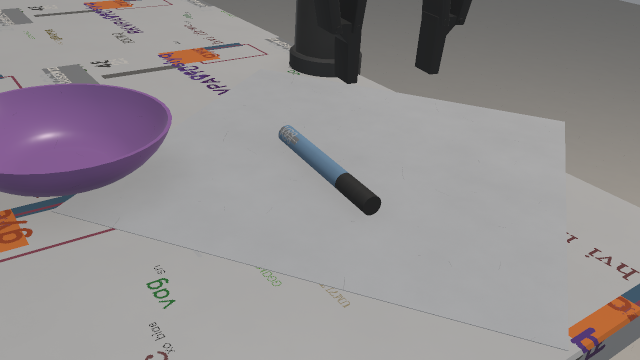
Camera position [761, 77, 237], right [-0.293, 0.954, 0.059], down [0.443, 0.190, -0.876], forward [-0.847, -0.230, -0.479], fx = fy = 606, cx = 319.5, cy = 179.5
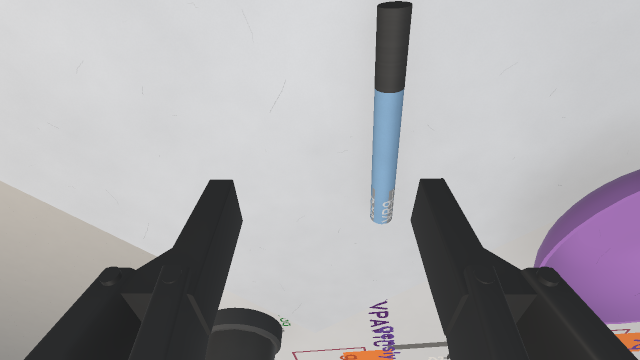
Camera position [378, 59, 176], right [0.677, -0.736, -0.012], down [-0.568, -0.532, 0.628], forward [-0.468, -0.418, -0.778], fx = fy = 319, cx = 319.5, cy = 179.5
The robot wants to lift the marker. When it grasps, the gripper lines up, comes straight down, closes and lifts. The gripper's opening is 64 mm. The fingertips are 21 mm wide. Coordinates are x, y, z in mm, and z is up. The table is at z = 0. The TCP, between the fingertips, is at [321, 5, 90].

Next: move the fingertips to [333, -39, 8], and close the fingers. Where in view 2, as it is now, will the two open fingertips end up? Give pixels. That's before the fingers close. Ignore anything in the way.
[339, 134] and [445, 134]

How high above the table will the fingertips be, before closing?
8 mm

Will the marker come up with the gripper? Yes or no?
Yes
